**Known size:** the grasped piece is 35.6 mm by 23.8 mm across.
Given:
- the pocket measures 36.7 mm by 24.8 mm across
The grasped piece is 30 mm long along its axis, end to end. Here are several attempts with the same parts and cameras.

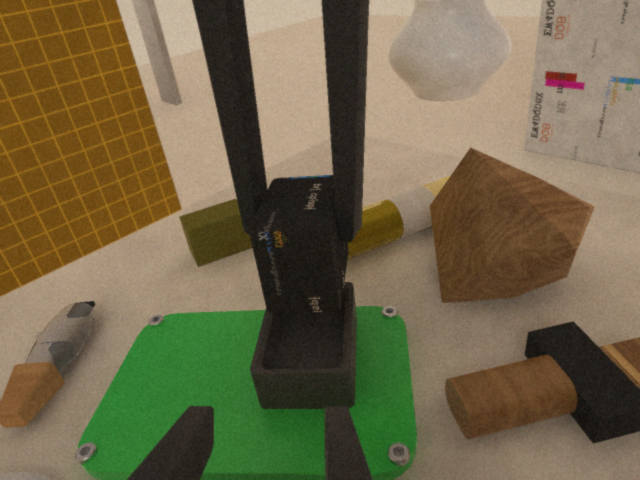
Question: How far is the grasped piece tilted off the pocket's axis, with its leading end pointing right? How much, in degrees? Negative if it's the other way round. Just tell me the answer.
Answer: -0.2
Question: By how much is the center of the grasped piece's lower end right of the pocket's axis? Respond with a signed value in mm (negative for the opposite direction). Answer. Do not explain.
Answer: 3.9
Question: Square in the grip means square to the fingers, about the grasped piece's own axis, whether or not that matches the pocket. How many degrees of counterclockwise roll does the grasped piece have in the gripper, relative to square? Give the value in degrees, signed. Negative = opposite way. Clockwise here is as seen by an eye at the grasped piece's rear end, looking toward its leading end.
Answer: 10.2
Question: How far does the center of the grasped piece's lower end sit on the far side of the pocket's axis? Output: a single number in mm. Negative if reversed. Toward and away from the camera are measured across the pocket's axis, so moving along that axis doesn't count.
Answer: 11.8

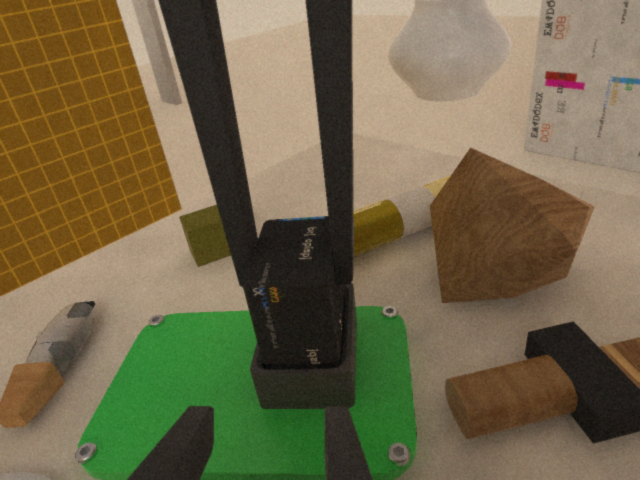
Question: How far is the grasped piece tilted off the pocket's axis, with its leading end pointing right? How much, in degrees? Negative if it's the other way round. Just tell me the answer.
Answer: 0.0
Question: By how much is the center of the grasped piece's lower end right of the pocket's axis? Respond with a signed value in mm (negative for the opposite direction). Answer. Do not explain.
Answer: 0.0
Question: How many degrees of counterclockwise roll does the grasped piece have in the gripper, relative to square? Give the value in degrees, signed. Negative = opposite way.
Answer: 0.0
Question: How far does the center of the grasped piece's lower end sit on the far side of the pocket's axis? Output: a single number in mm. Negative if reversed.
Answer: 0.0

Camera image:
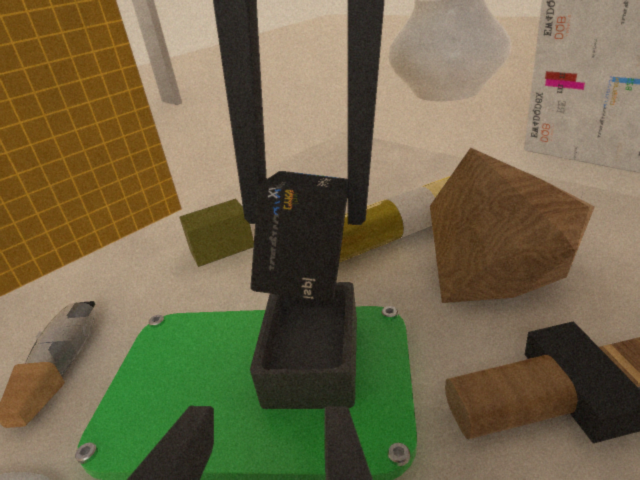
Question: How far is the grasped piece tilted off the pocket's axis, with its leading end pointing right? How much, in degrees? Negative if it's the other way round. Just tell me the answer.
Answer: -15.1
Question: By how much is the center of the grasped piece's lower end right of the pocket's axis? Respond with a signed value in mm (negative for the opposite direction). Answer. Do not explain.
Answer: 0.3
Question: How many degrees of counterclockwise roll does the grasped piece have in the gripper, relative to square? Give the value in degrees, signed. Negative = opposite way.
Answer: 0.6
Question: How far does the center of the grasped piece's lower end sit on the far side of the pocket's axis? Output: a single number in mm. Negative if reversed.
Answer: 2.2

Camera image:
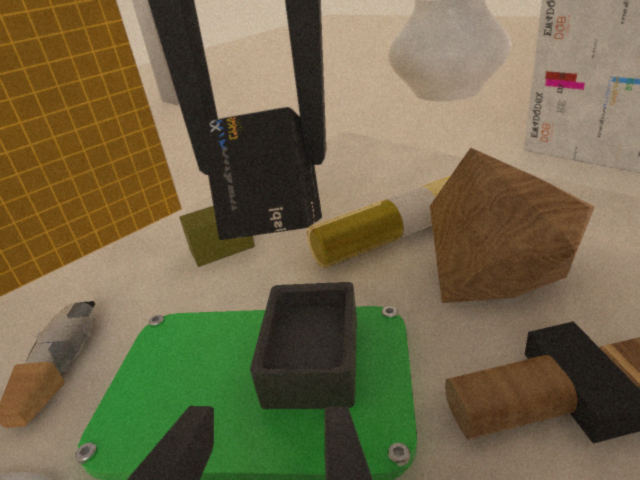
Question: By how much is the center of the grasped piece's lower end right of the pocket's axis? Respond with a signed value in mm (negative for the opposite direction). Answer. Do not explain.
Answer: -3.6
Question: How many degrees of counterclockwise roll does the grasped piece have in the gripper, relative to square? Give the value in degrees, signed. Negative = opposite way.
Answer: -0.8
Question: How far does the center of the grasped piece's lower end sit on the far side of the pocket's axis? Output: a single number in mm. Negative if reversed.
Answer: 0.9

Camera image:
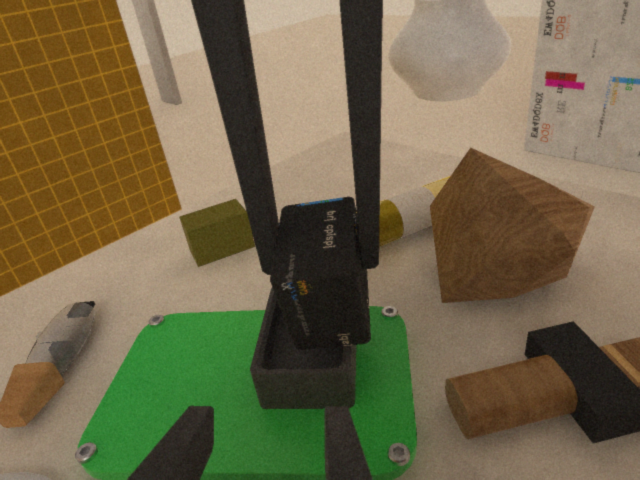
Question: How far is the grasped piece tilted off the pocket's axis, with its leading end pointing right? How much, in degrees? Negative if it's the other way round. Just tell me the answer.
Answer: 5.5
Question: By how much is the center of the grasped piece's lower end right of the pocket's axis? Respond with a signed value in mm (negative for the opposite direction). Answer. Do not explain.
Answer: 9.8
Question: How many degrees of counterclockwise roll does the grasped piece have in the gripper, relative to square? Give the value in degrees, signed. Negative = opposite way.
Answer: 0.3
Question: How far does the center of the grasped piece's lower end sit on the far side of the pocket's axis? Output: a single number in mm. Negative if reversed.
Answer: 3.8

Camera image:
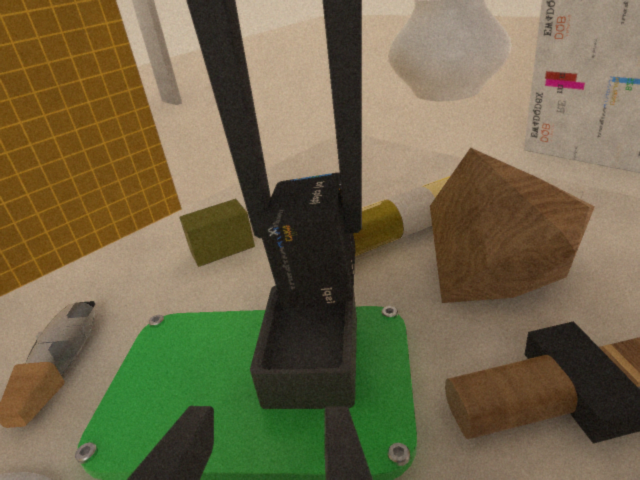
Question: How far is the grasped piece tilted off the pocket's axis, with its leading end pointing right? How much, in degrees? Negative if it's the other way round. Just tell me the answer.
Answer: 4.1
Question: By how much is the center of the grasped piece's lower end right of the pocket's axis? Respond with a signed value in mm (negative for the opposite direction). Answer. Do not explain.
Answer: 7.7
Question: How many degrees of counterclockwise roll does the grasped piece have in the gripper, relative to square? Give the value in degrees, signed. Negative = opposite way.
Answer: -0.1
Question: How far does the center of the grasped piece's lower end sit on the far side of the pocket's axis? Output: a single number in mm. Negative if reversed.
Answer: 16.9

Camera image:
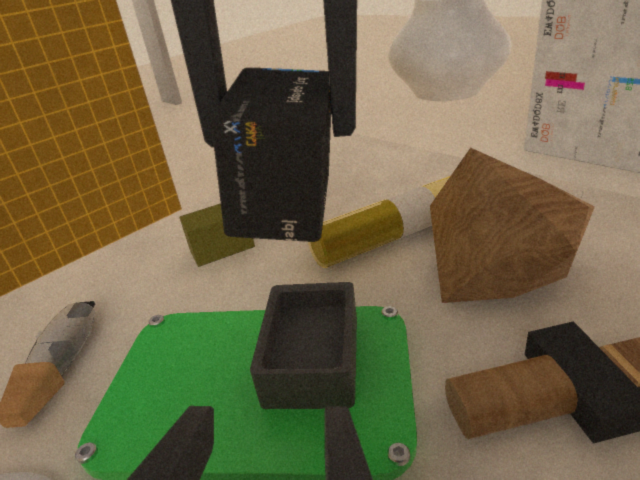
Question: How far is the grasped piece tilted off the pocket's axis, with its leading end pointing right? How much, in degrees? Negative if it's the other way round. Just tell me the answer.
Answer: -7.4
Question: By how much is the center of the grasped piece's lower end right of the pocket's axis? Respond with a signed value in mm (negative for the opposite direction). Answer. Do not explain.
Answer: -0.8
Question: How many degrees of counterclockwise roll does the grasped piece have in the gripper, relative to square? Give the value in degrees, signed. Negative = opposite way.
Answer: -5.7
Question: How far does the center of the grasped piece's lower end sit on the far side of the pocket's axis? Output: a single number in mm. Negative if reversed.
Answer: -3.0

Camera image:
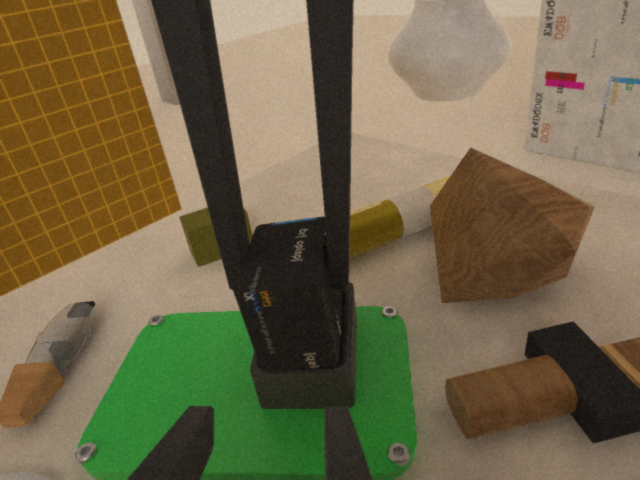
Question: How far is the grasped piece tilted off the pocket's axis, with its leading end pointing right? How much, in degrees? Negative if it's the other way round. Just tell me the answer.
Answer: 3.6
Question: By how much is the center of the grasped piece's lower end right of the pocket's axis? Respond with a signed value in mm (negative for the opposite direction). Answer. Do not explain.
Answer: -0.8
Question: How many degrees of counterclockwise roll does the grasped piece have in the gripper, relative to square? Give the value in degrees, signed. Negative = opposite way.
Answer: 0.0
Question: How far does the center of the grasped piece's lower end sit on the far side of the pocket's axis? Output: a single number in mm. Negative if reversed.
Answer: -2.8
